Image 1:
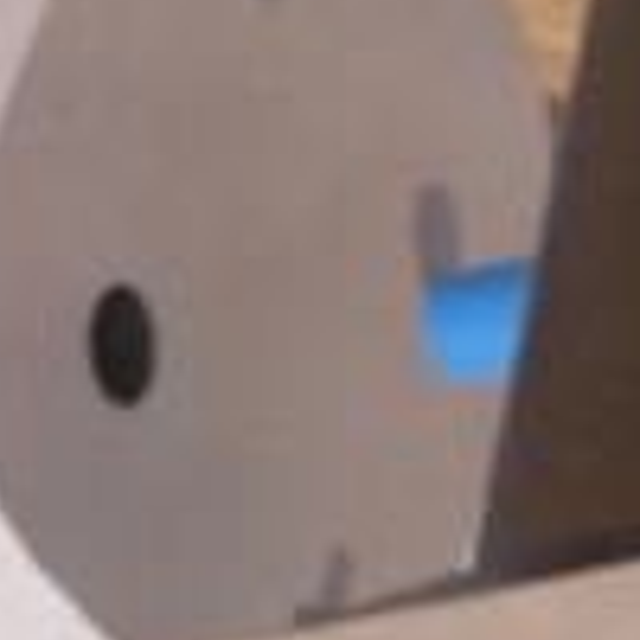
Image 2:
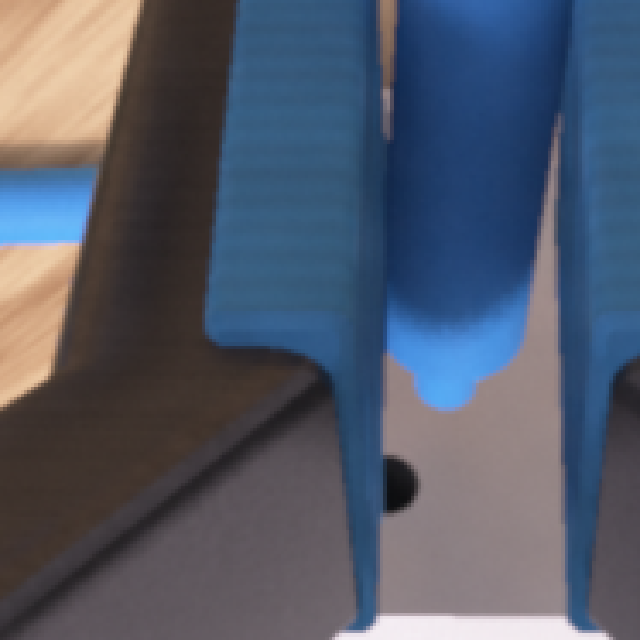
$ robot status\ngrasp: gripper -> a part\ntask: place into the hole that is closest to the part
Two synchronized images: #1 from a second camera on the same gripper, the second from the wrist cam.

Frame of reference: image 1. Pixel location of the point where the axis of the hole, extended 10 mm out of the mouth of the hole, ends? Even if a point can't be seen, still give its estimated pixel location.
(408, 327)
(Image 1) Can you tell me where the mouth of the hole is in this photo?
(123, 345)
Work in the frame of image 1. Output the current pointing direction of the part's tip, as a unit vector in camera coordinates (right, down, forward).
[-0.97, 0.19, 0.18]
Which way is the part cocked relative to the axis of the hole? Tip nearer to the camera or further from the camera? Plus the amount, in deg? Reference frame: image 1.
3.7 deg nearer
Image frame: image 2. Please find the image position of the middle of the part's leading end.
(445, 385)
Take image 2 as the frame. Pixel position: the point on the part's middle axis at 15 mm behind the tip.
(462, 216)
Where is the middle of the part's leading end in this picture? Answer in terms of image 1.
(446, 328)
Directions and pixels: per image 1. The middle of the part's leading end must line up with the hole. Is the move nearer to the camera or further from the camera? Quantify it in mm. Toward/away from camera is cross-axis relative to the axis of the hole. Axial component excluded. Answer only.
3.4 mm nearer
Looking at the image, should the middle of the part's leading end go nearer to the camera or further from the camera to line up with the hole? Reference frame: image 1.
Nearer
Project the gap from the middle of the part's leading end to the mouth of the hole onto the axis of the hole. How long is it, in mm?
9.6 mm
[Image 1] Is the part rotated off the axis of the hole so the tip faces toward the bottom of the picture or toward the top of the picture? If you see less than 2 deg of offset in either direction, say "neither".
Down
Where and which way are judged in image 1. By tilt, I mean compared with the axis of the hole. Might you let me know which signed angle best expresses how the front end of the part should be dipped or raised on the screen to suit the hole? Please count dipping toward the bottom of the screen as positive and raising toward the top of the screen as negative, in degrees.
-7.0°
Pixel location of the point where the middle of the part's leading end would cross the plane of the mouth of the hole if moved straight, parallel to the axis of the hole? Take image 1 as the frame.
(181, 345)
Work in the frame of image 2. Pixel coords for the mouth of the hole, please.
(385, 484)
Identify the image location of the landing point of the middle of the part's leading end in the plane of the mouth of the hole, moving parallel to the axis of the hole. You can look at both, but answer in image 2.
(431, 455)
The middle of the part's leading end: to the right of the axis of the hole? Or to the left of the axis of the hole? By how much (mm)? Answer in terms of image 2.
2.5 mm right
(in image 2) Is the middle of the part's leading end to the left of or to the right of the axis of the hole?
Right
